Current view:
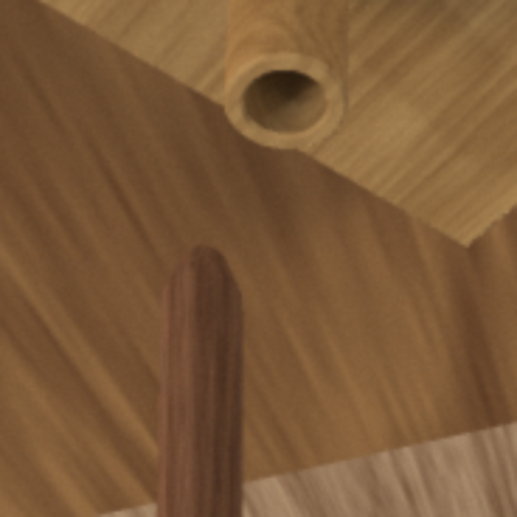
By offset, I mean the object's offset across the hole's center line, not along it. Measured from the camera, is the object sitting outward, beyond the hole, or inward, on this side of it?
Outward
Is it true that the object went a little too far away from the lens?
Yes
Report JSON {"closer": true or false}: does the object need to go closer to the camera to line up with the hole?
{"closer": true}
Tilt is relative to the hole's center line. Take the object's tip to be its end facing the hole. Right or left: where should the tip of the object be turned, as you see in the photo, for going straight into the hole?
right
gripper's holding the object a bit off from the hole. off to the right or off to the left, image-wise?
to the left
